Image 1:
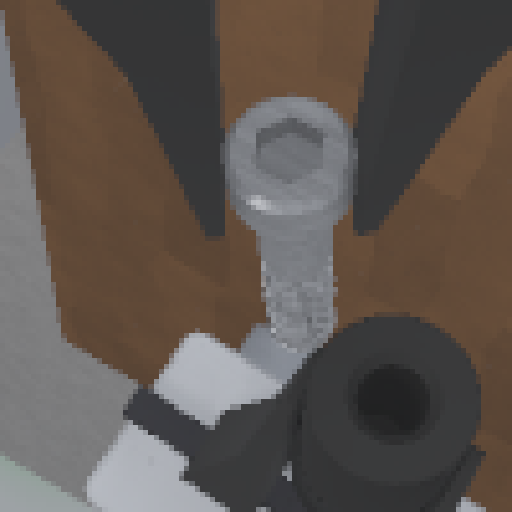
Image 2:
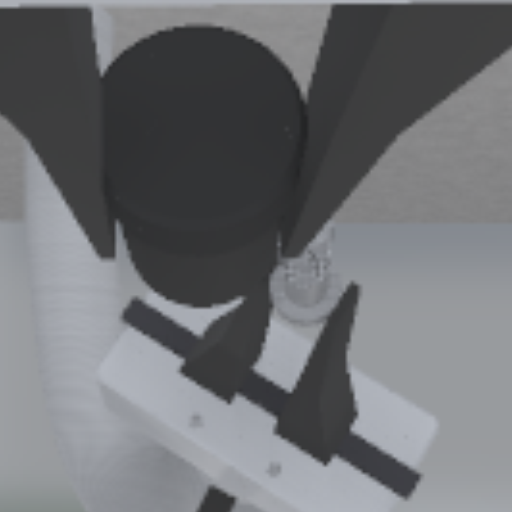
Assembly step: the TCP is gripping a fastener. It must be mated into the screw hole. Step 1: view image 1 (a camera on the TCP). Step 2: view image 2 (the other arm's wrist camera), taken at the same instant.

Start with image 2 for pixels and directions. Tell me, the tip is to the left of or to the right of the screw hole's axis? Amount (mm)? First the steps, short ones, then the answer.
Tip at (304, 221), screw hole at (202, 234)
Gap along the axis ≈ 0.6 mm
Pushed straight in, it lands at (304, 220)
Its miss has a component of 100.5 px to the right
Scale that way ≈ 4.88 px/mm
Offset = 100.5 / 4.88 = 20.6 mm
Answer: right, 20.6 mm

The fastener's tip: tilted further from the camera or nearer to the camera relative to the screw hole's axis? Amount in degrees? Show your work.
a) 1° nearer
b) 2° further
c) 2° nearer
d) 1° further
Tip at (304, 221)
50 mm back along its center line: (305, 280)
If it were straight, that would be at (288, 284)
The difference has a component of 5.6 px further from the camera
At about 3.79 px/mm, that's 5.6 / 3.79 = 1.5 mm
Its tail end leans asin(1.5 / 50) = 2° that way, so its tip points nearer to the camera
Answer: c

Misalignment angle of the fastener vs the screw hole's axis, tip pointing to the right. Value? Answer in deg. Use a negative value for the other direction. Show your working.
Tip at (304, 221)
50 mm back along its center line: (305, 280)
If it were straight, that would be at (288, 284)
The difference has a component of 16.6 px to the right
At about 3.97 px/mm, that's 16.6 / 3.97 = 4.2 mm
Its tail end leans asin(4.2 / 50) = 5° that way, so its tip points to the left
Answer: -5

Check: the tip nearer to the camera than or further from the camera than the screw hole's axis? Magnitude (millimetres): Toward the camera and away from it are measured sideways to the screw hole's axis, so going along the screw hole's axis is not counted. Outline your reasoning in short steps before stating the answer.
Image 2: tip at (304, 221), screw hole at (202, 234)
Image 1: tip at (301, 323), screw hole at (394, 397)
Let g be the gap along the axis, d the offset away from image 2's camera, and s the offset to the right in image 2
s ≈ 20.6 mm
In image 2 it looks -1.4 mm out along the axis: 0.31 g - 0.94 d + 0.15 s = -1.4
In image 1 it looks 5.9 mm out along the axis: 0.27 g + 0.96 d + 0.04 s = 5.9
Solving: g = 0.8 mm, d = 5.1 mm
Answer: further, 5.1 mm
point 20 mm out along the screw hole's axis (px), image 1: (407, 365)
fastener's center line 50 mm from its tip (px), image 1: (292, 198)
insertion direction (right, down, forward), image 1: [-0.01, 0.35, 0.94]
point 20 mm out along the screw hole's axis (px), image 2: (203, 261)
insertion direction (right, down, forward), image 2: [-0.06, -0.26, -0.96]
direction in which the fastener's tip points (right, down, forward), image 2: [-0.14, -0.24, -0.96]
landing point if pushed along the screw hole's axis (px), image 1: (301, 324)
